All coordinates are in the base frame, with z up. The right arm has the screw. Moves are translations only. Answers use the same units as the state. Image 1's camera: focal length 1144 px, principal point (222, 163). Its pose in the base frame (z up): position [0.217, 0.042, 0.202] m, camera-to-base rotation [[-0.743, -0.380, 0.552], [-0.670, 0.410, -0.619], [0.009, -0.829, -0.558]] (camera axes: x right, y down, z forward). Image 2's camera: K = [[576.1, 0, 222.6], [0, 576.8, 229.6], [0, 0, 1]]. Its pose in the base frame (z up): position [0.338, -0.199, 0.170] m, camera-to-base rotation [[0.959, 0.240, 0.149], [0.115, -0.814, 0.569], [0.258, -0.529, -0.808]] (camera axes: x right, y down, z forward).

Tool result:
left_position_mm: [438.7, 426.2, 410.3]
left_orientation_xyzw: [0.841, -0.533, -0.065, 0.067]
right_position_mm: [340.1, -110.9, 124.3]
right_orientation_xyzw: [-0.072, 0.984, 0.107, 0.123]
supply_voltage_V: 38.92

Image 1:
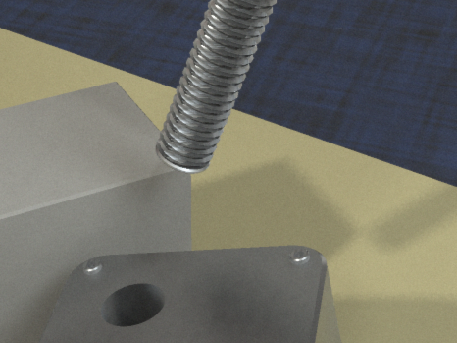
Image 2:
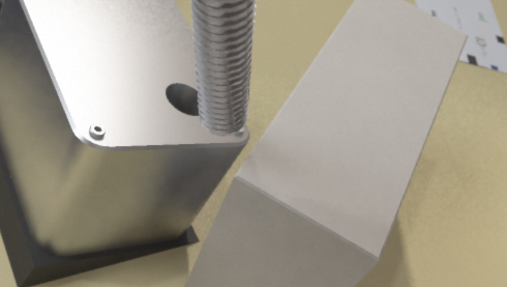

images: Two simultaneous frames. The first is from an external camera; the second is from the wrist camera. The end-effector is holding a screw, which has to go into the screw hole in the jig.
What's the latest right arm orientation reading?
[-0.072, 0.984, 0.107, 0.123]
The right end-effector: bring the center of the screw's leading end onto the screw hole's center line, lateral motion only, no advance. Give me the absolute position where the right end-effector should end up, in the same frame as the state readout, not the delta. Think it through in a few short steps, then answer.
Now at [340.1, -110.9, 124.3]
Move by [-5.3, 25.0, -1.9]
x: 340.1 - 5.3 = 334.8
y: -110.9 + 25.0 = -85.9
z: 124.3 - 1.9 = 122.4
So: [334.8, -85.9, 122.4]
